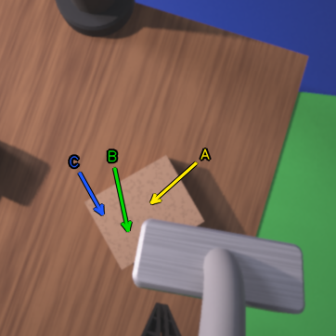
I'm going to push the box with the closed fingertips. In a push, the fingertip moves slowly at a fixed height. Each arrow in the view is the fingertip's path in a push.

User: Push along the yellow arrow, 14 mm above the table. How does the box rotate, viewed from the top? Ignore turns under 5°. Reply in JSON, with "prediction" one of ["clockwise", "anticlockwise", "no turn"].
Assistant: {"prediction": "no turn"}
